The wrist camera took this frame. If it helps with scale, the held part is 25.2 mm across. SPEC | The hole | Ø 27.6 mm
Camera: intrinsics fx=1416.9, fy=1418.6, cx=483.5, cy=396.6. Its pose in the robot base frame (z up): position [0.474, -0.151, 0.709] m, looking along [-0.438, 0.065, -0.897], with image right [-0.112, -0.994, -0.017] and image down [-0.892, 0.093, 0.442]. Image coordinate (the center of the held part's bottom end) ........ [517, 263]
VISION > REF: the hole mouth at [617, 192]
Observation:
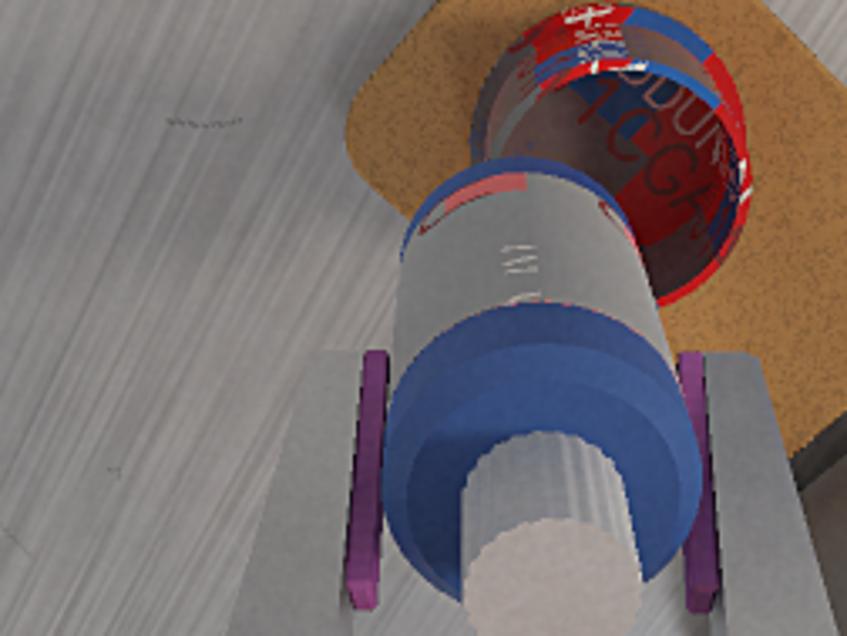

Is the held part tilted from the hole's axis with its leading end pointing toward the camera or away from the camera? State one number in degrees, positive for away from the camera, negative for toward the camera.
-2
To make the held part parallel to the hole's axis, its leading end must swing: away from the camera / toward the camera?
Away
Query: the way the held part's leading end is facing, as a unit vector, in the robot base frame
[0.03, 0.03, -1.00]
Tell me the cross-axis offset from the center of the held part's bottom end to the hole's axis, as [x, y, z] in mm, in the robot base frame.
[3.5, -11.6, 0.0]
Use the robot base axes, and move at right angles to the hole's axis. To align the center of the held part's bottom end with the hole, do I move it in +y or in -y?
-y
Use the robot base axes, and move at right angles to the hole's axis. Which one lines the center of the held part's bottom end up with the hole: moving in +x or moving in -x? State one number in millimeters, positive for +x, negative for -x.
3
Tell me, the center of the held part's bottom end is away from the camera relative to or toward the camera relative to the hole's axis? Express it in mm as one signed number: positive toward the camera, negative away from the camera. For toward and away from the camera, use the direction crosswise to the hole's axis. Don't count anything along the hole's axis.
-3
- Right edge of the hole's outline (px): [741, 178]
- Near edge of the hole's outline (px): [606, 70]
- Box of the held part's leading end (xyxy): [419, 169, 615, 352]
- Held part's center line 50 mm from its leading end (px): [544, 517]
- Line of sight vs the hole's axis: 19°
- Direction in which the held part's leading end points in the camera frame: [-0.02, -0.47, 0.88]
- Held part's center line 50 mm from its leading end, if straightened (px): [520, 502]
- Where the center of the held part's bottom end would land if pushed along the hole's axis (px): [517, 232]
